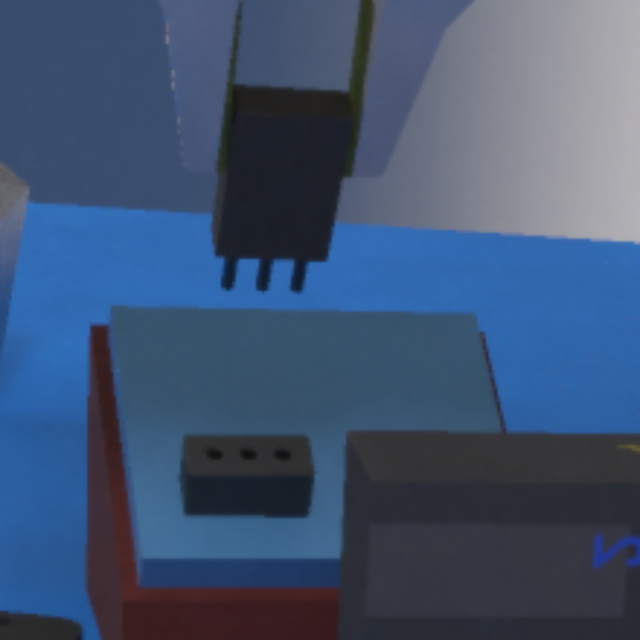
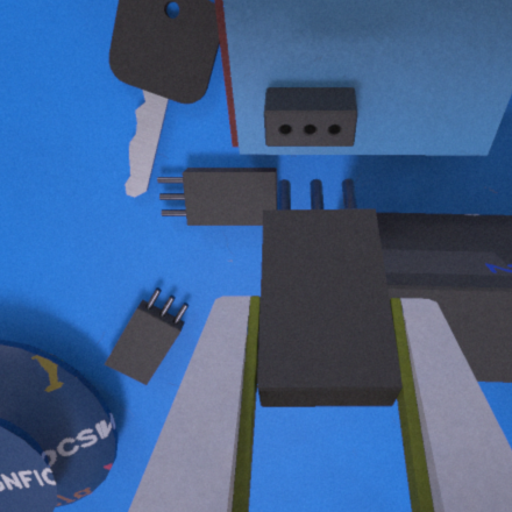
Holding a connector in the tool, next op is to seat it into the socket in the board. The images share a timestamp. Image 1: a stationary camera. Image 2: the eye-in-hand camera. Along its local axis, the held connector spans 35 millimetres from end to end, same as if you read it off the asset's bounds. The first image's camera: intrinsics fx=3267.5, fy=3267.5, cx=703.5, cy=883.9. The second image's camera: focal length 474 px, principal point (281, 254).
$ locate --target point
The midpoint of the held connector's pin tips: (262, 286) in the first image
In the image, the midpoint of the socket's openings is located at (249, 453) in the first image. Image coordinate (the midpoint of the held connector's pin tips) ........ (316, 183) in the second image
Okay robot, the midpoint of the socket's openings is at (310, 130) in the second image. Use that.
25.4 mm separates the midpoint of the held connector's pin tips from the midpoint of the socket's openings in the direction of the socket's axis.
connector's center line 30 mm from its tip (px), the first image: (288, 129)
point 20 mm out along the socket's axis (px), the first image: (261, 352)
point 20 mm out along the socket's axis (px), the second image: (311, 197)
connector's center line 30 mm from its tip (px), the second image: (326, 358)
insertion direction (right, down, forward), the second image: [0.03, -0.77, 0.64]
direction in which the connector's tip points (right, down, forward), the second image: [0.00, -0.81, 0.59]
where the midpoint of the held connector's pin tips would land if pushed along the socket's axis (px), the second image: (313, 95)
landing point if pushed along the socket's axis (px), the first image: (246, 416)
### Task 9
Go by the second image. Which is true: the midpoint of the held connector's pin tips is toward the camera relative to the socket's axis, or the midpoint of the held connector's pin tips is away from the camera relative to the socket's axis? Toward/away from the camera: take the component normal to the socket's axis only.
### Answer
toward
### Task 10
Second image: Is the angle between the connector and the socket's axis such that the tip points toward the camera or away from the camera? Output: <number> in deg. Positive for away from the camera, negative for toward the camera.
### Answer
-4
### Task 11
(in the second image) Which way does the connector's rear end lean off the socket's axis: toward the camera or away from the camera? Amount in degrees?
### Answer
away, 4 degrees
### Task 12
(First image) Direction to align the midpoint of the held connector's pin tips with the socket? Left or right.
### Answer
right
